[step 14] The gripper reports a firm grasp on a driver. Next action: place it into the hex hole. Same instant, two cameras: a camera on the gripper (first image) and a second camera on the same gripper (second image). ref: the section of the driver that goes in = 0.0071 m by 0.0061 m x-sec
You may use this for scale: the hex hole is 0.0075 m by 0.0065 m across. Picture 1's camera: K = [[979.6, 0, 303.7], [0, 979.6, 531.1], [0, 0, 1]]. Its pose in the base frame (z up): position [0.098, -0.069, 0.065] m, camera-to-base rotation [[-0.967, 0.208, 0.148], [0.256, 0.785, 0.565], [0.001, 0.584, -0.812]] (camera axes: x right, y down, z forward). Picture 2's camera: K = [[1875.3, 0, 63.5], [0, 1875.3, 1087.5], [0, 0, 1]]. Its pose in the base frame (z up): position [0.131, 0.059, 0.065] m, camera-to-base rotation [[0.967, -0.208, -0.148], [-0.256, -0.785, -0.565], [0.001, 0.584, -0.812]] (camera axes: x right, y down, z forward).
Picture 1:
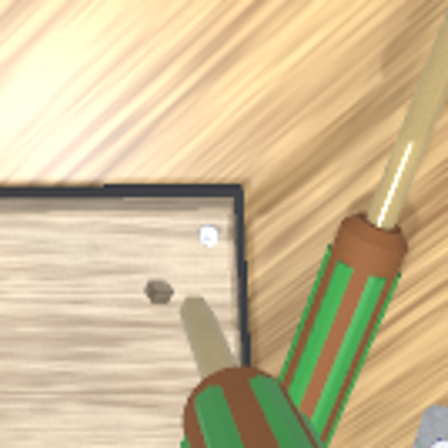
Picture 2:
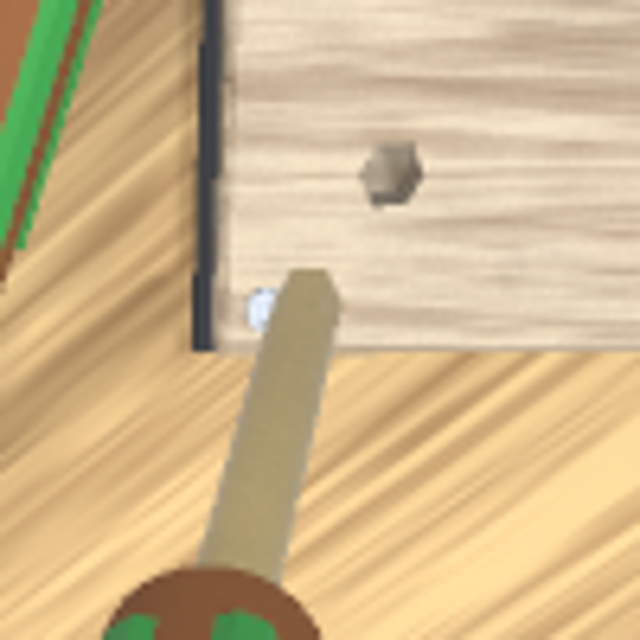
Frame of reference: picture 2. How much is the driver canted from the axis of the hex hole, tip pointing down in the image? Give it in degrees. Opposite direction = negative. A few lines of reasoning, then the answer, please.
Tip at (308, 298)
50 mm back along its center line: (248, 534)
If it were straight, that would be at (375, 448)
The difference has a component of 92.9 px down in the image
At about 12.16 px/mm, that's 92.9 / 12.16 = 7.6 mm
Its back end leans asin(7.6 / 50) = 9° that way, so its tip points up in the image
Final answer: -9
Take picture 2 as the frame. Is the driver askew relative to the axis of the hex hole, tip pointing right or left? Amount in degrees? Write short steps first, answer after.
Tip at (308, 298)
50 mm back along its center line: (248, 534)
If it were straight, that would be at (375, 448)
The difference has a component of 117.8 px left
At about 12.16 px/mm, that's 117.8 / 12.16 = 9.7 mm
Its back end leans asin(9.7 / 50) = 11° that way, so its tip points right
Final answer: right, 11°
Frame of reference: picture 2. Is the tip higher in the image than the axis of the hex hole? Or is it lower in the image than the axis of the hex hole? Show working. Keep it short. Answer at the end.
Tip at (308, 298), hex hole at (391, 174)
Gap along the axis ≈ 27.4 mm
Pushed straight in, it lands at (283, 240)
Its miss has a component of 65.9 px down in the image
Scale that way ≈ 9.63 px/mm
Offset = 65.9 / 9.63 = 6.8 mm
Final answer: lower
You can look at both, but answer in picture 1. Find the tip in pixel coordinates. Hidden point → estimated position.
(194, 309)
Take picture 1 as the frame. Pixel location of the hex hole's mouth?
(158, 291)
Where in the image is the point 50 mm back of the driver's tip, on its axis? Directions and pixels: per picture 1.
(222, 379)
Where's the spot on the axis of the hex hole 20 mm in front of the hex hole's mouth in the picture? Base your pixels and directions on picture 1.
(148, 325)
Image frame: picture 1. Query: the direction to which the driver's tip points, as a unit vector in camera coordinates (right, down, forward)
[-0.19, -0.44, 0.88]
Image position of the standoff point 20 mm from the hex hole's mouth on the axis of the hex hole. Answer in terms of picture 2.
(419, 211)
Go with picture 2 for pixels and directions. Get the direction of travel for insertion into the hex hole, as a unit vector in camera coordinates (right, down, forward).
[0.00, -0.58, 0.81]
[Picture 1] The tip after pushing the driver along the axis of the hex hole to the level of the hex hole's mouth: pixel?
(204, 264)
